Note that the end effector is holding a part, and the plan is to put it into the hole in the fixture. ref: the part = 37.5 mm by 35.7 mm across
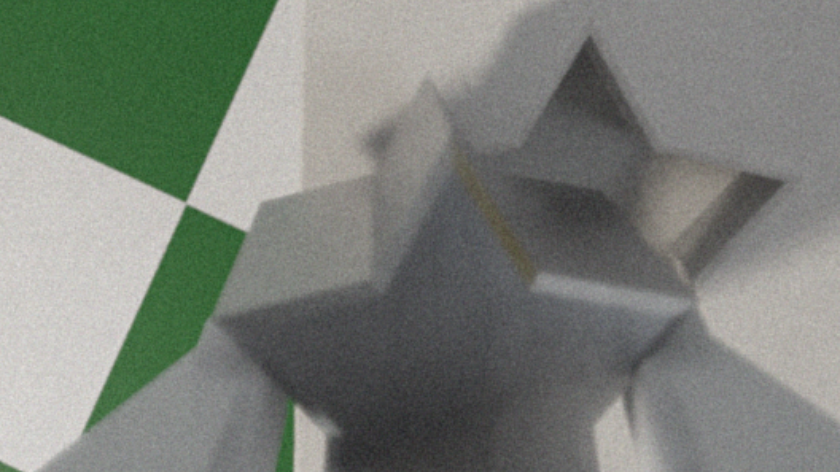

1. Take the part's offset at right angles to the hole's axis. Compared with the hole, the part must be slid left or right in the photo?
Right

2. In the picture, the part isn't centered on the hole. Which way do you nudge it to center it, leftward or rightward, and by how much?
Rightward, 17.5 mm

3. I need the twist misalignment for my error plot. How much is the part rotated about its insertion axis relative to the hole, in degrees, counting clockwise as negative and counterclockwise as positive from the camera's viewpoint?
3°

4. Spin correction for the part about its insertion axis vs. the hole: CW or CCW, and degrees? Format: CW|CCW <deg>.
CW 3

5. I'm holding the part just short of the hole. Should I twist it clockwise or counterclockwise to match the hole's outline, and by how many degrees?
Clockwise, 3 degrees.

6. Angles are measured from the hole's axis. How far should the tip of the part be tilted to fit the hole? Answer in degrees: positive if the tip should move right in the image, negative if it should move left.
+3°

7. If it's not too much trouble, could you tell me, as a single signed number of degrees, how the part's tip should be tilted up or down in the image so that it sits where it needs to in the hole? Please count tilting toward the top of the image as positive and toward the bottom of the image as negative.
-3°
